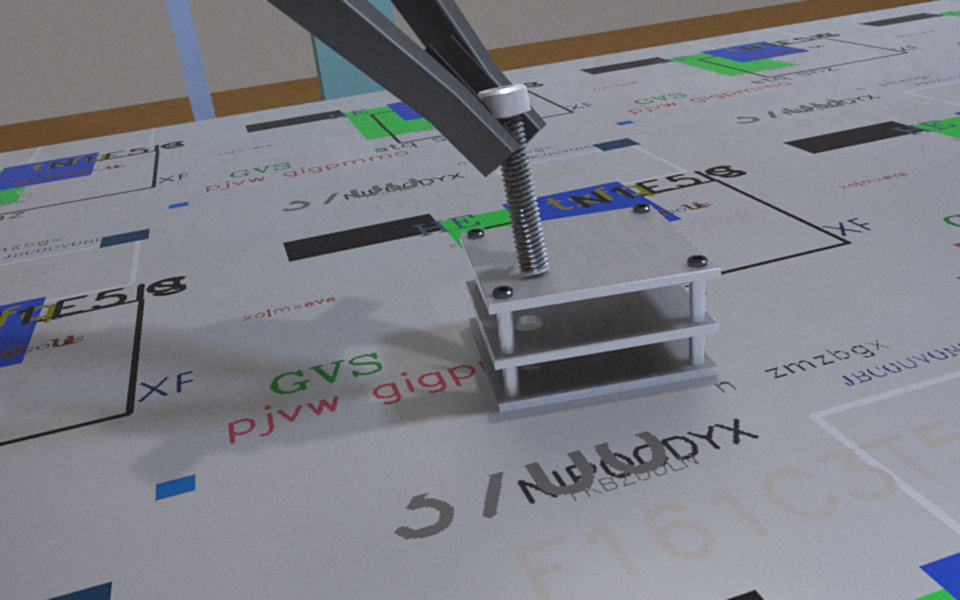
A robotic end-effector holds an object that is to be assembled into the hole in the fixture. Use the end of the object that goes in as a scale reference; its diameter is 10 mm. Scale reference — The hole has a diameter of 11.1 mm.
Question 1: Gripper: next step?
Swing the object's upper end 6° right and 8° closer to the camera, pivoting on its leading end. Move the object 3.6 mm left and 3.0 mm farther from the camera. Then slide it straight in.
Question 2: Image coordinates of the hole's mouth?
[523, 270]
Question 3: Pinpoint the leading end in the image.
[534, 270]
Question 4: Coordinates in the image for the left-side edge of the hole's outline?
[506, 271]
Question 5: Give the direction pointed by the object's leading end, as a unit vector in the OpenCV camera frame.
[0.19, 0.94, 0.29]
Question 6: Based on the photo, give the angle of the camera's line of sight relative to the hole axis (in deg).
66
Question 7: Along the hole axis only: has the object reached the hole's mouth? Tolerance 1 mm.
yes
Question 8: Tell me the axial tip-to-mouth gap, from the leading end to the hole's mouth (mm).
0.9
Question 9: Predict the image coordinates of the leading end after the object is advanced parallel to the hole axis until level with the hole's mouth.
[534, 273]
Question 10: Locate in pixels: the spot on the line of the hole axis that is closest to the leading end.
[523, 267]
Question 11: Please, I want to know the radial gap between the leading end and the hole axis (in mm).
4.7
